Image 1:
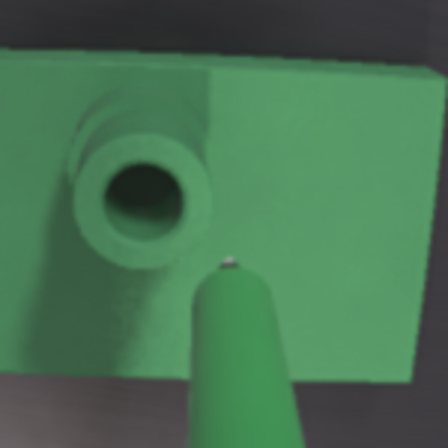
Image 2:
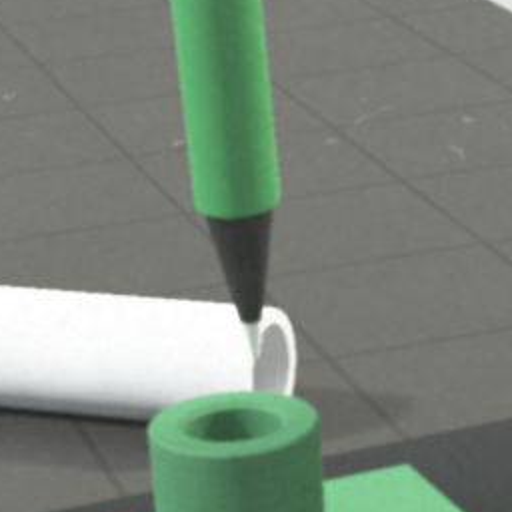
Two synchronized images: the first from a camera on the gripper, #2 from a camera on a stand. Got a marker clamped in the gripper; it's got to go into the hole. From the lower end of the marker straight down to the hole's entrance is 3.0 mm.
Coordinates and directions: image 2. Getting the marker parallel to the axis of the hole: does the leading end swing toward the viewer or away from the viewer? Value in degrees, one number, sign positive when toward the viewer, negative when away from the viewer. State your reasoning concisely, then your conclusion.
If it were straight, the marker would be seen about 70° from end-on
It's seen about 65° from end-on
Its rear end leans 70 - 65 = 5° toward the viewer, so its leading end points away from the viewer
So: +5
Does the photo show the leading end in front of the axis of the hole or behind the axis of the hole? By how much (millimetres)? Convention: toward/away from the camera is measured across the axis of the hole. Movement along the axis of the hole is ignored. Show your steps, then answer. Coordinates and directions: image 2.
Image 2: leading end at (254, 357), hole at (233, 420)
Image 1: leading end at (228, 261), hole at (143, 204)
Let g be the gap along the axis, d the offset away from image 2's camera, and s the offset to the right in image 2
s ≈ 3.5 mm
In image 2 it looks 8.5 mm out along the axis: 0.93 g + 0.37 d = 8.5
In image 1 it looks 13.1 mm across the axis (right is positive): 0.92 d - 0.39 s = 13.1
Solving: g = 2.9 mm, d = 15.7 mm
So: Behind, 15.7 mm
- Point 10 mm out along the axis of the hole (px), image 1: (144, 222)
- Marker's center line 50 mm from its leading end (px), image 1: (239, 380)
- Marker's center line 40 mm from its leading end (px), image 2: (224, 77)
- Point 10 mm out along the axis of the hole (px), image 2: (227, 350)
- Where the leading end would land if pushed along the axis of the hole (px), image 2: (256, 377)
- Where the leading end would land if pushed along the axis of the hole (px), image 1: (226, 255)
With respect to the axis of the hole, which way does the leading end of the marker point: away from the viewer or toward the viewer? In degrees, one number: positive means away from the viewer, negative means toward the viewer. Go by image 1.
+4
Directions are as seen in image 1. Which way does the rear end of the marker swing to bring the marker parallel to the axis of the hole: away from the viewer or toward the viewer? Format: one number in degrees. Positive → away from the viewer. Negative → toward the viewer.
+4
